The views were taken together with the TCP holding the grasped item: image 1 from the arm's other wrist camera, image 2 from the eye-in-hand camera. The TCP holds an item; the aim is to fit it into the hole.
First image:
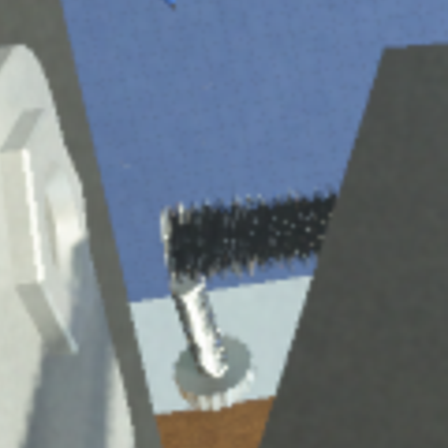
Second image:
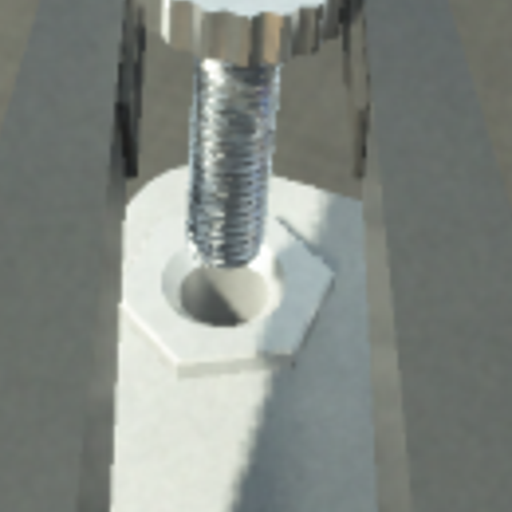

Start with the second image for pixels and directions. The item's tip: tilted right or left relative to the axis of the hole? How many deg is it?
3.4° left

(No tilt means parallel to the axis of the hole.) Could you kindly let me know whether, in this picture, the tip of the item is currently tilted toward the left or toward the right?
The tip is tilted toward the left.

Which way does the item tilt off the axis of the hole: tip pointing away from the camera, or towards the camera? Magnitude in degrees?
1.6° towards

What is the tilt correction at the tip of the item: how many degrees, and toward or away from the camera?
1.6° away from the camera

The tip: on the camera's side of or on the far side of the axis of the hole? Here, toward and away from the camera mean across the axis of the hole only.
camera's side
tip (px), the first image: (167, 245)
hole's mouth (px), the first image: (63, 228)
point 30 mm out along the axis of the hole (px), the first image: (376, 181)
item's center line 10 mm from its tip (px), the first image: (274, 231)
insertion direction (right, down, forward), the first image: [-0.99, 0.15, -0.02]
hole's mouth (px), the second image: (223, 280)
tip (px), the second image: (224, 243)
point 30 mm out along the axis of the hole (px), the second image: (221, 61)
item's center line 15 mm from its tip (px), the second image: (232, 128)
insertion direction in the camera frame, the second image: [0.00, 0.78, 0.62]
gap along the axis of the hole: 10.0 mm
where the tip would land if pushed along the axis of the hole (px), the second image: (225, 310)
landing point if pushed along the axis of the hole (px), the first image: (61, 261)

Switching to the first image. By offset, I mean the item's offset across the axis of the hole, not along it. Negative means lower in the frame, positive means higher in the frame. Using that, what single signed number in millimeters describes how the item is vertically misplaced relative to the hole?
-3.0 mm

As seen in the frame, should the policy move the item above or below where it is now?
Above
